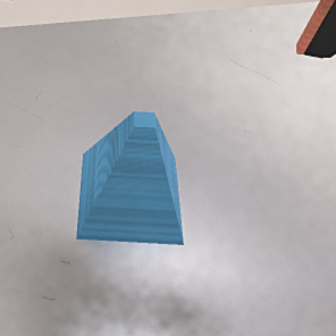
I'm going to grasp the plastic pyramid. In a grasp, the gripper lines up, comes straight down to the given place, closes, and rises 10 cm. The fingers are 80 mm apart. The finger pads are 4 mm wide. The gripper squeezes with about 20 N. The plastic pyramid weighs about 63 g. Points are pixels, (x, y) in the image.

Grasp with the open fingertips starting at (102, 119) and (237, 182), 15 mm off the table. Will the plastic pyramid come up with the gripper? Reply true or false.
false
